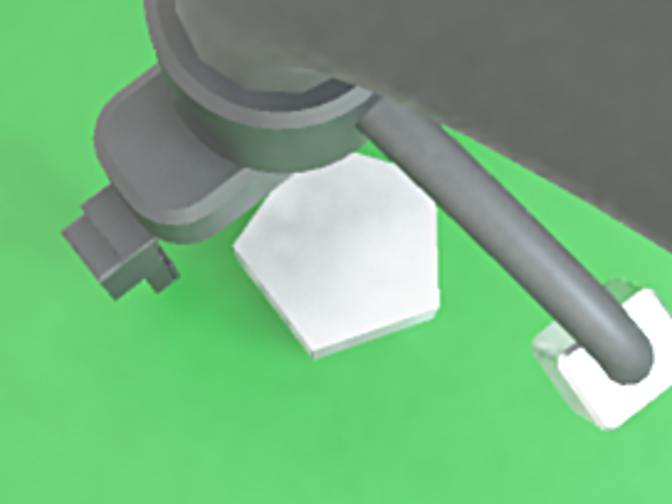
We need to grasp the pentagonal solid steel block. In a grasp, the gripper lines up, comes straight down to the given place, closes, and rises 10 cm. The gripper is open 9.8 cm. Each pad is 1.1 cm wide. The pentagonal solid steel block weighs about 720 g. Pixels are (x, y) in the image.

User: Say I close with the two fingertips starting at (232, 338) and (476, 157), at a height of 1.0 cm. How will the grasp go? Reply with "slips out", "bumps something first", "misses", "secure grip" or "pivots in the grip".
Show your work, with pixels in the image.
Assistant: Way in: clear.
The fingers overlap it by 2.2 cm from their tips.
Width at the pads: 6.2 cm
Once gripped, the pads press on it head-on.
Weight: about 720 g
Center of mass: (345, 250), 0.4 cm horizontally from the middle of where it's gripped
The pads can hold that.
Answer: secure grip
